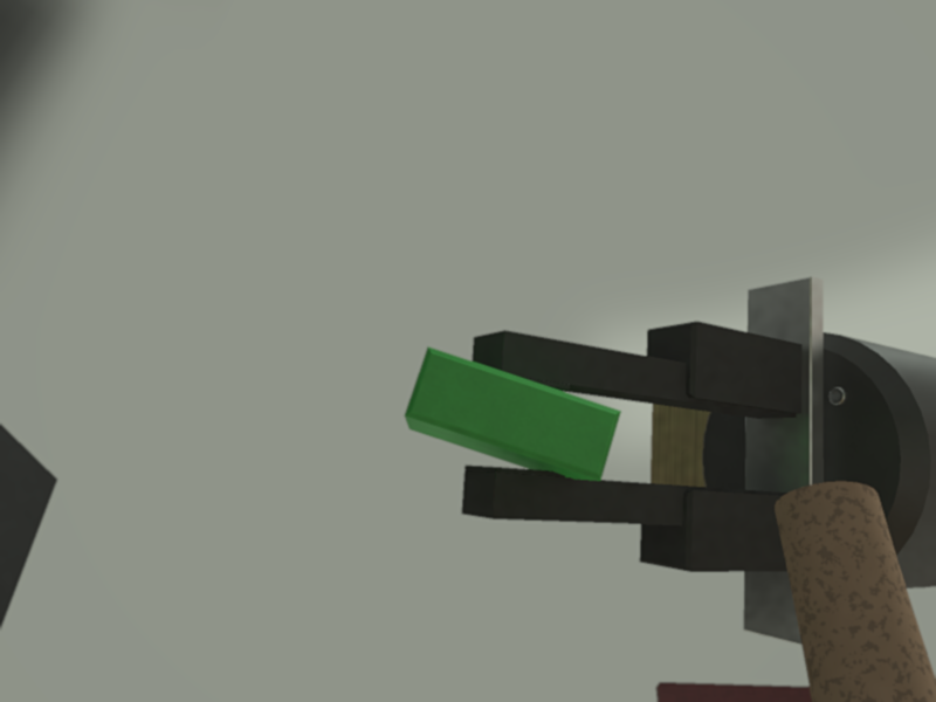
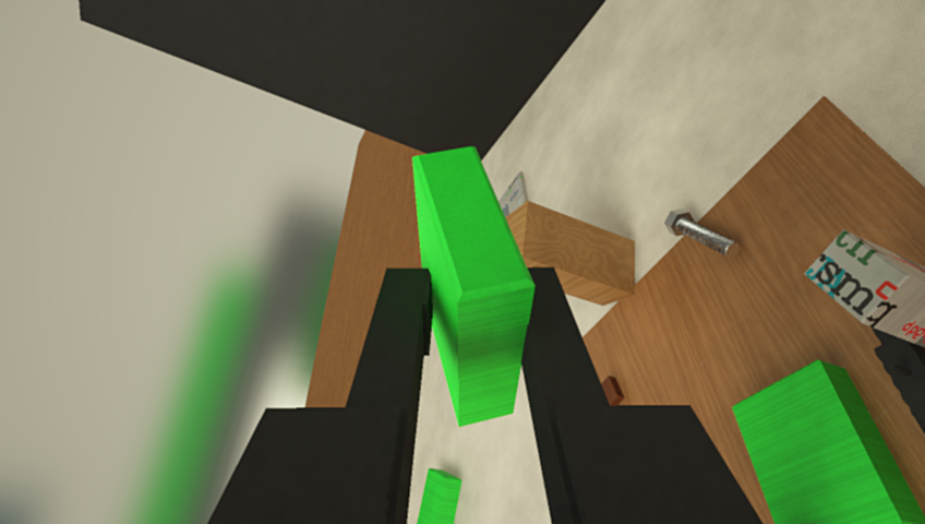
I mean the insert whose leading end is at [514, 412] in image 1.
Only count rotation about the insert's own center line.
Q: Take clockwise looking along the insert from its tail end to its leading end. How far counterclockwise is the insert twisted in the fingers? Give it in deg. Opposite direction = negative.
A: 14
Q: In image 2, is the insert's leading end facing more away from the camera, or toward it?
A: away
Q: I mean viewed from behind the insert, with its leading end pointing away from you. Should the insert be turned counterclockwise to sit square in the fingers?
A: no
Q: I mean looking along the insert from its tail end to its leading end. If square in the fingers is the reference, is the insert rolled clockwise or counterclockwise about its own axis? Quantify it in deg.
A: counterclockwise, 14°
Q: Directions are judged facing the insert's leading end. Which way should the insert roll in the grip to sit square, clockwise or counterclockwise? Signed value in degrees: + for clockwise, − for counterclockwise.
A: -14
